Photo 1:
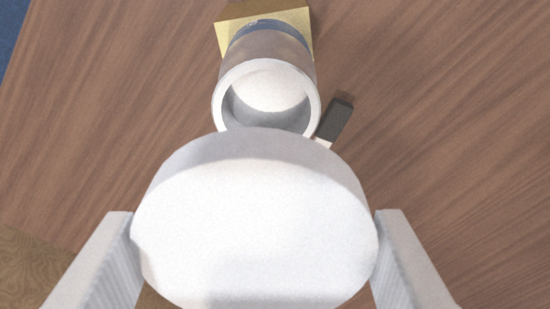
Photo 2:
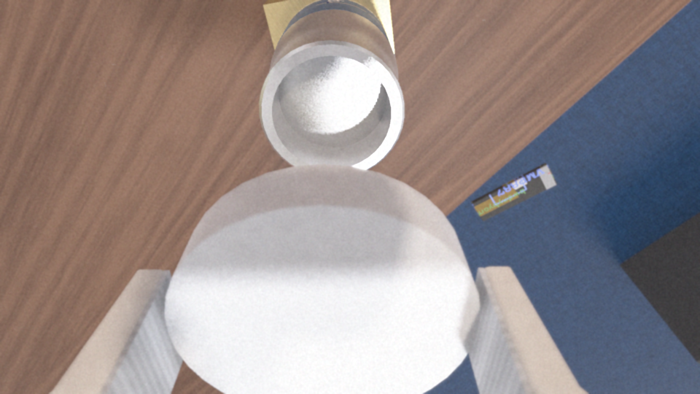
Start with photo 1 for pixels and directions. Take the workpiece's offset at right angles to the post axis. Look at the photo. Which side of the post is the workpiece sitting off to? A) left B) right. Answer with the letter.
A
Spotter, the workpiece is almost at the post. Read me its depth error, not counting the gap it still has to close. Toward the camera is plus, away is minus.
+6 mm
